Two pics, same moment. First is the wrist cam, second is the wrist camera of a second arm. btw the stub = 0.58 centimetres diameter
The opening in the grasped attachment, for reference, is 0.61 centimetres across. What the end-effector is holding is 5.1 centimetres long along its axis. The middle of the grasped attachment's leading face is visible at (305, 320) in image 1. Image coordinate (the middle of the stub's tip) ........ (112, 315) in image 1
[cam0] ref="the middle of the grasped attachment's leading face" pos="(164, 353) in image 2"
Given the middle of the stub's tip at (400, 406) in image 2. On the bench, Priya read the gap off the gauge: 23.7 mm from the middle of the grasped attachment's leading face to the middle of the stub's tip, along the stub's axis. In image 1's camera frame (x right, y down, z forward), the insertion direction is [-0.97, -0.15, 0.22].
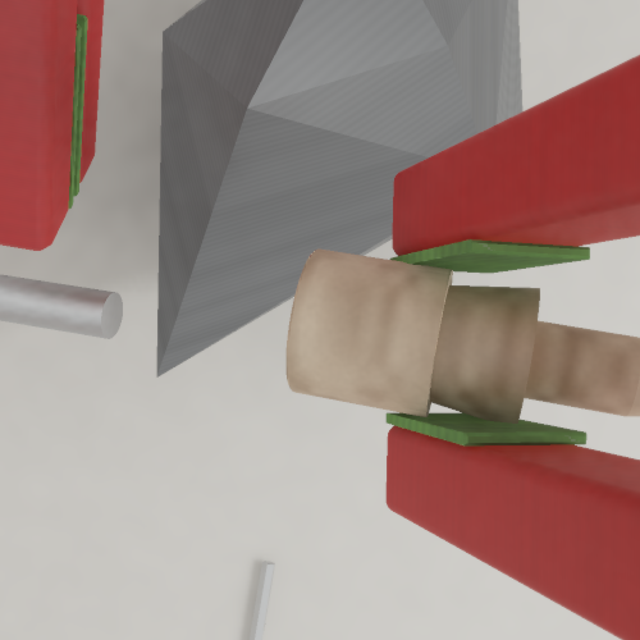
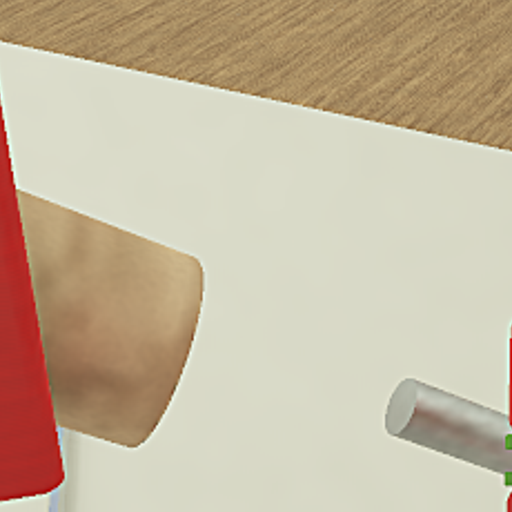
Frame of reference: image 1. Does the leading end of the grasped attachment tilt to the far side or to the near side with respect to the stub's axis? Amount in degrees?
near side, 1 degree
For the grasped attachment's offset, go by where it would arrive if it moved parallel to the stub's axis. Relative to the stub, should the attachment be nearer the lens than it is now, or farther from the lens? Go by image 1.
Nearer
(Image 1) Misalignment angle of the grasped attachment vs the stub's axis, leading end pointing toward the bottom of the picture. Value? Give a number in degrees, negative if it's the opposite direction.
-1
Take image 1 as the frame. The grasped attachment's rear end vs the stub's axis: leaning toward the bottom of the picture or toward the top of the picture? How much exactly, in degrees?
down, 1 degree
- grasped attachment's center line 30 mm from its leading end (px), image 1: (565, 365)
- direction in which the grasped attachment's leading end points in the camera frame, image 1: [-0.97, -0.17, 0.20]
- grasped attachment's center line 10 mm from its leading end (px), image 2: (49, 313)
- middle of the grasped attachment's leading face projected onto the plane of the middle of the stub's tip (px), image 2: (399, 436)
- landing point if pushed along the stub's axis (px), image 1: (121, 291)
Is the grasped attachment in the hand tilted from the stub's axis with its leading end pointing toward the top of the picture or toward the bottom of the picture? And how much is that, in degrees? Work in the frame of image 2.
up, 1 degree
